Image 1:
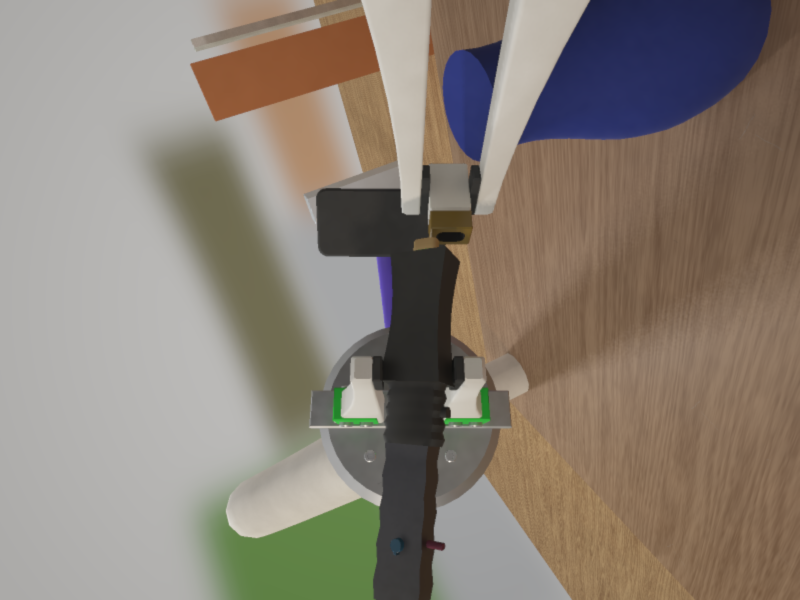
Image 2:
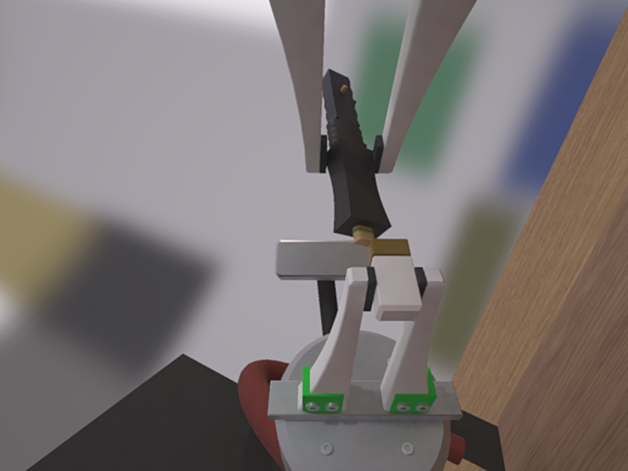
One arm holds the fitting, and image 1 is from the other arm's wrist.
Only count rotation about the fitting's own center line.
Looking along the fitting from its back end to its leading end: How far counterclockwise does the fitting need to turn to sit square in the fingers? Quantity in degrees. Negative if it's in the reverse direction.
-28
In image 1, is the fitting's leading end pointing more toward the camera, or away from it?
away
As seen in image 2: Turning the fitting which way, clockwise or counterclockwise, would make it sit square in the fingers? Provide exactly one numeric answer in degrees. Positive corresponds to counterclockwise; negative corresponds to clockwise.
28
